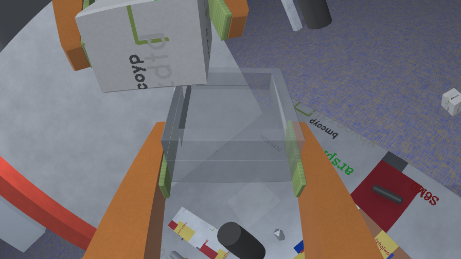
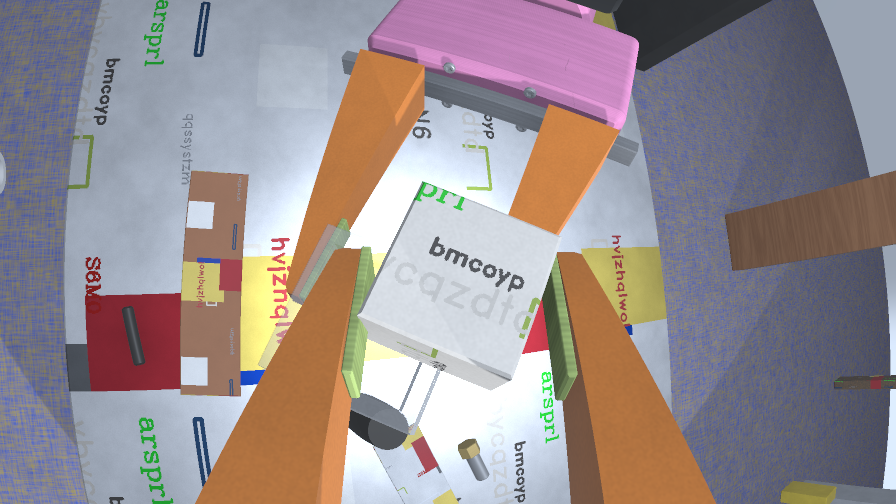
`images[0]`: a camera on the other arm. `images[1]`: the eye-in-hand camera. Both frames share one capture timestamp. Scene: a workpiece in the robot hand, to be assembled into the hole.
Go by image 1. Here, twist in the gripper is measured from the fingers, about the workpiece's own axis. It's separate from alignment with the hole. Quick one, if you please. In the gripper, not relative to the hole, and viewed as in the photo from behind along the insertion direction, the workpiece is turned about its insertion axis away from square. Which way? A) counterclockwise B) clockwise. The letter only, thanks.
B

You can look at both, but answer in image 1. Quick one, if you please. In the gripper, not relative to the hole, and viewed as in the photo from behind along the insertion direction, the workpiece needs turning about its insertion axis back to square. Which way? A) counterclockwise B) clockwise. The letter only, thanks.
A

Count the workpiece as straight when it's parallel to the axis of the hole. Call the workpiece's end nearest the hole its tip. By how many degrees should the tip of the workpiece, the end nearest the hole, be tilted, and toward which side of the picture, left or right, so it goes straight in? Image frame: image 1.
4° to the left

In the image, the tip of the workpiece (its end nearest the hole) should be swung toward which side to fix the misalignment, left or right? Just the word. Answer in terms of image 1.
left

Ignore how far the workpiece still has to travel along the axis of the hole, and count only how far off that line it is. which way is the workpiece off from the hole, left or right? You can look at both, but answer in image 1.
left

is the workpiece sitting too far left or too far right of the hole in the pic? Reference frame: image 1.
too far left

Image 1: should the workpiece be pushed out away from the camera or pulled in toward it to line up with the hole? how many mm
pushed out away from the camera, 6.0 mm

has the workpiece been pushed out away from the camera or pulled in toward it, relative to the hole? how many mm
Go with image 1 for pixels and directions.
pulled in toward the camera, 6.0 mm

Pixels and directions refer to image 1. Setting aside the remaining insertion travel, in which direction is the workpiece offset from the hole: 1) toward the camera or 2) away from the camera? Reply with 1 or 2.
1
